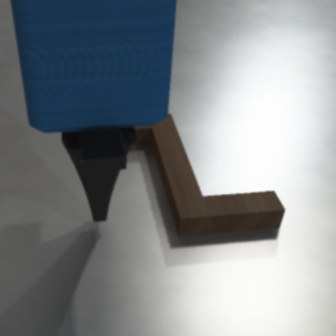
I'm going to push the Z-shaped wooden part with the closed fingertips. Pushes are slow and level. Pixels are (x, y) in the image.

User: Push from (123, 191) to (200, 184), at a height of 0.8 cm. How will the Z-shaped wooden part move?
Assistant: It slides, and turns counterclockwise by about 20° (seen from above).
